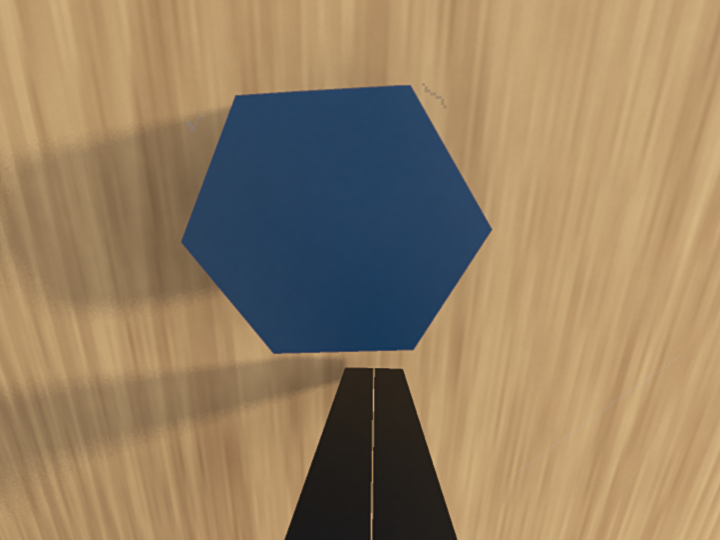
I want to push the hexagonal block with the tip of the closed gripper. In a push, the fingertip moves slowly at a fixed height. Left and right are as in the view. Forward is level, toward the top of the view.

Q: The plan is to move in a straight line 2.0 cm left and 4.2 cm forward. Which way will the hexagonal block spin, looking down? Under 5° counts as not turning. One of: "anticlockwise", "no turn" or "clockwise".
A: clockwise
